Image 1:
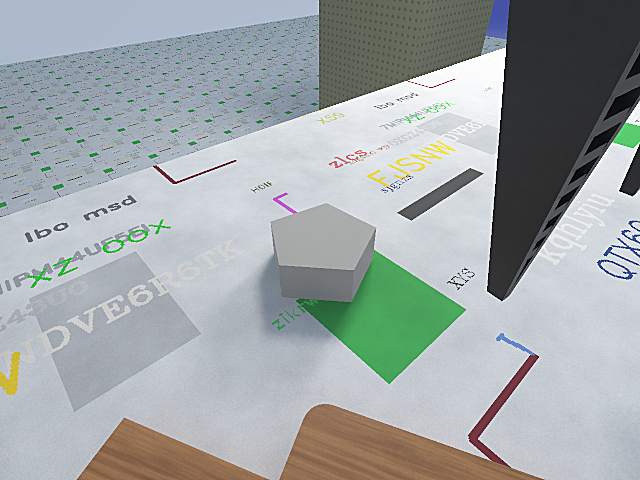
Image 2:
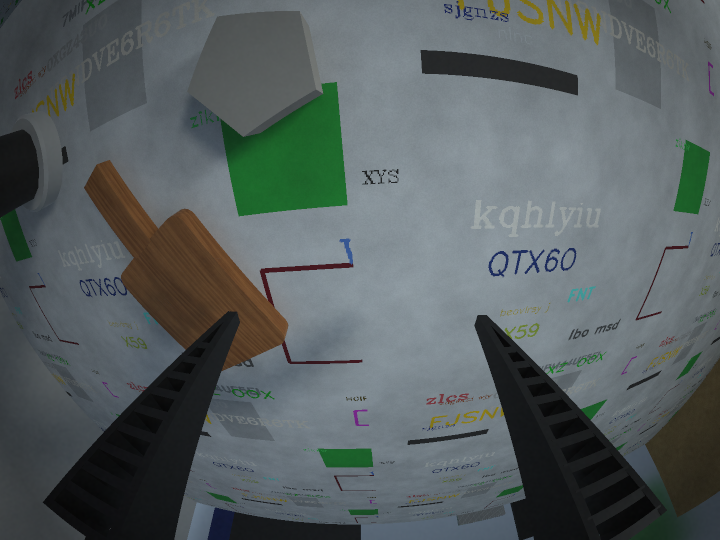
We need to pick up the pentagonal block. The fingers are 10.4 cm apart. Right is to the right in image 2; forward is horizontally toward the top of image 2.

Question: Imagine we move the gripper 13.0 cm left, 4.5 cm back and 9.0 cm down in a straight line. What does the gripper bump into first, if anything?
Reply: The cutting board
